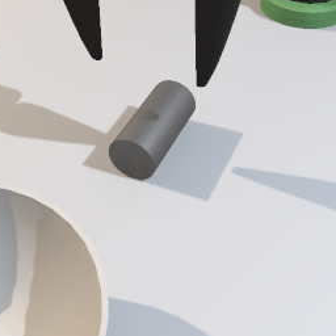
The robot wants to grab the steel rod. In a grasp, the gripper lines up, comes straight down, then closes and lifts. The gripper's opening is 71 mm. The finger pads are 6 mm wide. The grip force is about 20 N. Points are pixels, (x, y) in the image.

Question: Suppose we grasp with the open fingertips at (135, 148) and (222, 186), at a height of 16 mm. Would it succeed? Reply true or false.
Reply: false
